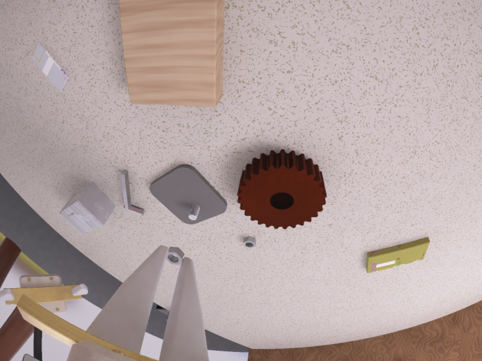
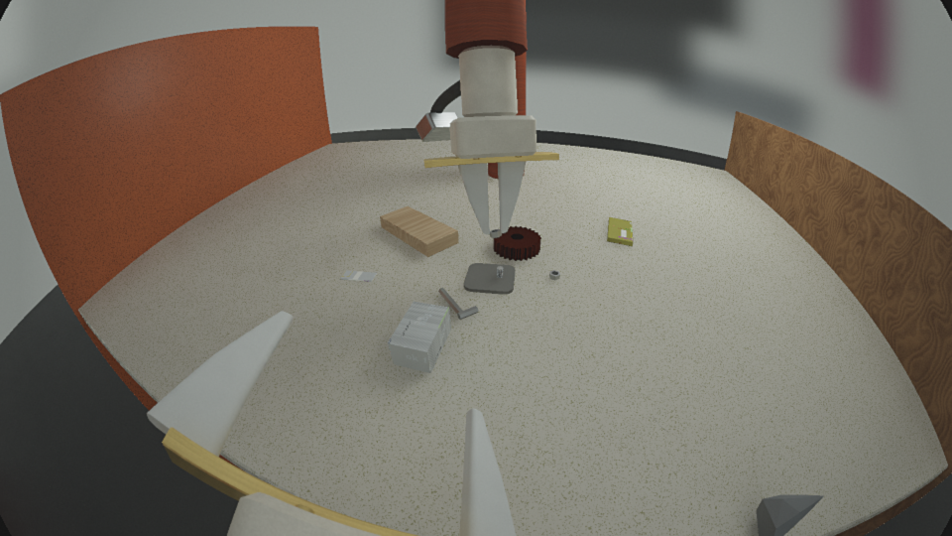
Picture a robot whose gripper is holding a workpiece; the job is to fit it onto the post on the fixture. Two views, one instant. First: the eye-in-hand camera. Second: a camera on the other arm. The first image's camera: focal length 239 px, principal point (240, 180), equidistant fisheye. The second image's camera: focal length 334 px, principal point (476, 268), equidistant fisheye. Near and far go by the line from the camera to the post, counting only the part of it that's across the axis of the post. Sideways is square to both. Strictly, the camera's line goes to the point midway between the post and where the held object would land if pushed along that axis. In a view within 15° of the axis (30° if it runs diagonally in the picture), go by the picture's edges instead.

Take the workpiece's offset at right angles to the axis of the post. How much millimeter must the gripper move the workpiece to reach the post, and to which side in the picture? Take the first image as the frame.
2.5 mm to the right
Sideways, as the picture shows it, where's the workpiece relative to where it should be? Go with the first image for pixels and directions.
Too far left
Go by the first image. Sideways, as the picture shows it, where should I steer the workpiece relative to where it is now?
Further right
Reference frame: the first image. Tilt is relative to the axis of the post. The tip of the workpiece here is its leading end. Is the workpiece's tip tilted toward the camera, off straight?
No.
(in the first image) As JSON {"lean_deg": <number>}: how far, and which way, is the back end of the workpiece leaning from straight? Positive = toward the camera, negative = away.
{"lean_deg": 15}
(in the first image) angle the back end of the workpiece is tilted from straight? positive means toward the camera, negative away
+15°
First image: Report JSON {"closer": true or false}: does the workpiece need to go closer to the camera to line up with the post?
{"closer": false}
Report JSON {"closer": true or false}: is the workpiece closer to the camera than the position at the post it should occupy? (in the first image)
{"closer": true}
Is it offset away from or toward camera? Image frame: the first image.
Toward
